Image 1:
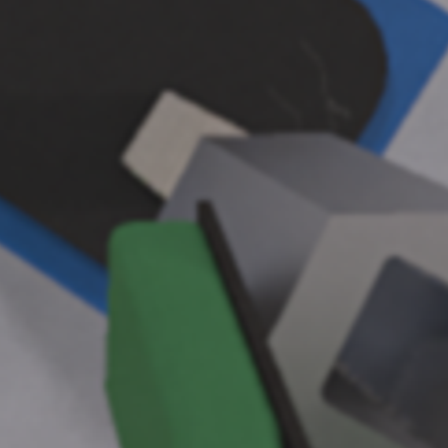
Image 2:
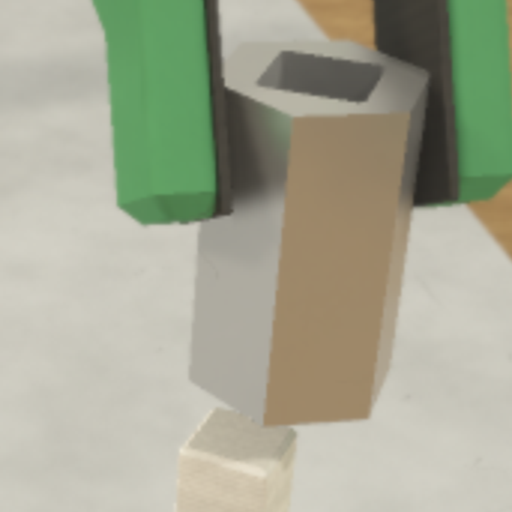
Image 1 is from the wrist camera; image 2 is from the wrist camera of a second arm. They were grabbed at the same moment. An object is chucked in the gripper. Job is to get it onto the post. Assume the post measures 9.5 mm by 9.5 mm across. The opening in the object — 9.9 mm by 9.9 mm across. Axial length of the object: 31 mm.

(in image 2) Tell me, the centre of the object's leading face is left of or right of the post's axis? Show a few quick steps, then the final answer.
Leading end at [290, 376], post at [239, 436]
Gap along the axis ≈ 6.9 mm
Pushed straight on, it lands at [284, 435]
Its miss has a component of 44.2 px right
Scale that way ≈ 10.03 px/mm
Offset = 44.2 / 10.03 = 4.4 mm
Final answer: Right
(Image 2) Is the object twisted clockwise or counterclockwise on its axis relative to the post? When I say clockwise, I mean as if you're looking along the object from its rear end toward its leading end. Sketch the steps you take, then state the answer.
Across its leading end, its midline runs from [203, 357] to [379, 395]
Matched to the post, that would run from [206, 354] to [377, 398]
So it's rolled about 5° counterclockwise
Final answer: Counterclockwise
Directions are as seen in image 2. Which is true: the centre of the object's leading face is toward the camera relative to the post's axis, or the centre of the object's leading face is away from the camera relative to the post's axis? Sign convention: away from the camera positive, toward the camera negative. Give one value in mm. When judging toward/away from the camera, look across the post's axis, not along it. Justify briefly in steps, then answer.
Image 2: leading end at [290, 376], post at [239, 436]
Image 1: leading end at [268, 246], post at [297, 229]
Let g be the gap along the axis, d the offset away from image 2's camera, and s the offset to the right in image 2
s ≈ 4.4 mm
In image 2 it looks 6.4 mm out along the axis: 0.83 g + 0.55 d - 0.01 s = 6.4
In image 1 it looks 2.4 mm across the axis (down is positive): 0.95 d + 0.3 s = 2.4
Solving: g = 7.0 mm, d = 1.1 mm
Final answer: +1.1
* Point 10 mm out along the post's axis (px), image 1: [339, 256]
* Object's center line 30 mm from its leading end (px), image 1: [418, 358]
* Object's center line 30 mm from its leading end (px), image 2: [320, 88]
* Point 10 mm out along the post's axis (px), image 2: [247, 350]
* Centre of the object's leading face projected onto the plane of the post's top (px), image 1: [244, 227]
